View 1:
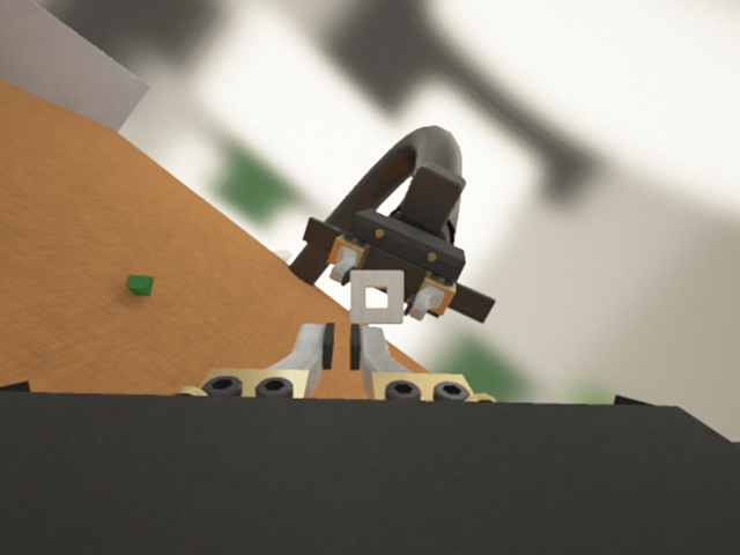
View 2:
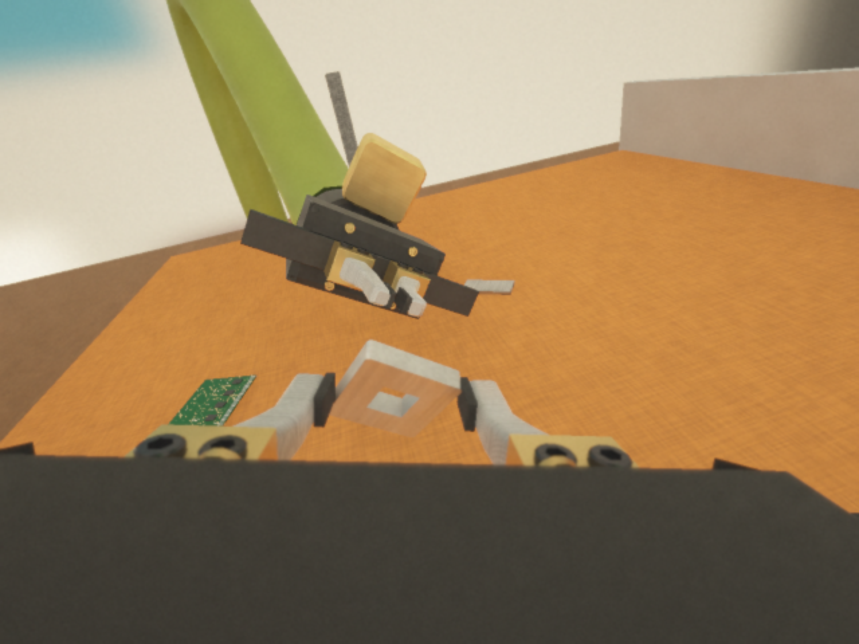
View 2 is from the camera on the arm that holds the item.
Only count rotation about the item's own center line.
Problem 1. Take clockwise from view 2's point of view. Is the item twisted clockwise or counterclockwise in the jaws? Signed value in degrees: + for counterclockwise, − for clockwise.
-25
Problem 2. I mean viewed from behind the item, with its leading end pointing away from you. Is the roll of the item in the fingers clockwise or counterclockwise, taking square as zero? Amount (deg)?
25° clockwise
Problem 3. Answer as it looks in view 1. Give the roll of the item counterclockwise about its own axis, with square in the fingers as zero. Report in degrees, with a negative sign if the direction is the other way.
+25
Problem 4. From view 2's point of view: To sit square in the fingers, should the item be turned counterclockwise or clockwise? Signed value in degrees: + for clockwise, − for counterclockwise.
-25
